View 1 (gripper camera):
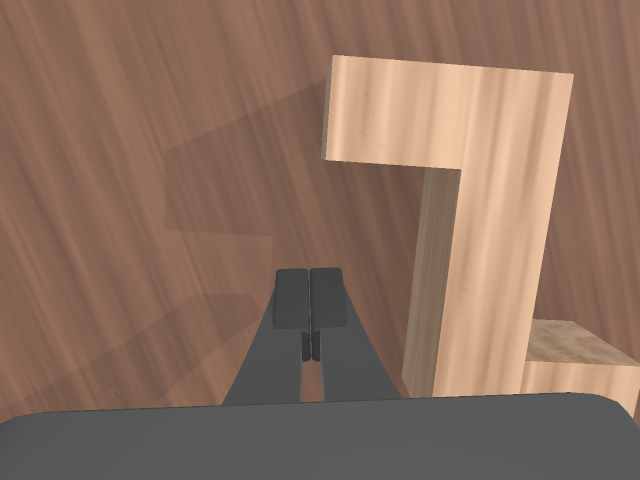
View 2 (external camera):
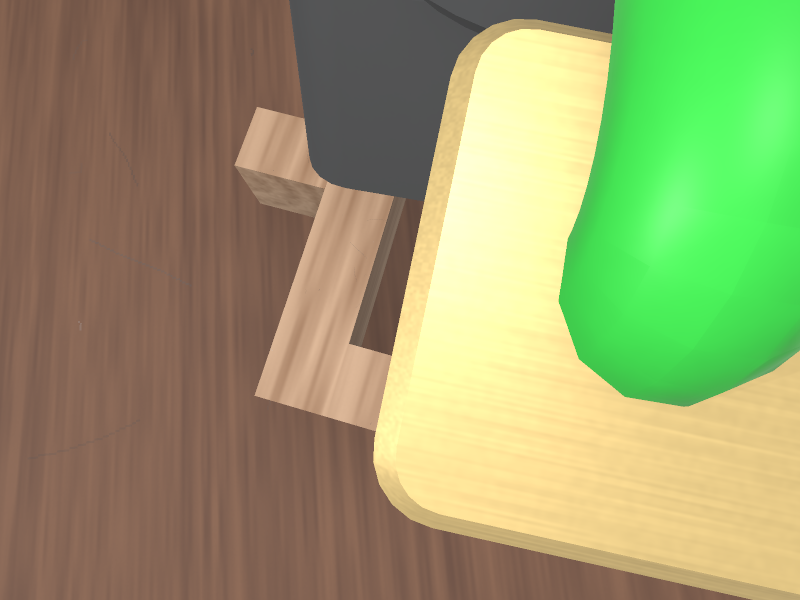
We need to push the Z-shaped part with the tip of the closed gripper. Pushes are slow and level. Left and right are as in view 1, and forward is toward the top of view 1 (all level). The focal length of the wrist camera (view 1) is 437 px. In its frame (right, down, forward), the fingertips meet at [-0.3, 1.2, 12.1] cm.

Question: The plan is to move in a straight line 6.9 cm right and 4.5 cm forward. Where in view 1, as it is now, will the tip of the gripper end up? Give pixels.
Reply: [570, 116]

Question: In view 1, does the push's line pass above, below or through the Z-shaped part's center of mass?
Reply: Above it

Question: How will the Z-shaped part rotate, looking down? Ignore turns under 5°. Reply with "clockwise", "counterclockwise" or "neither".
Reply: clockwise
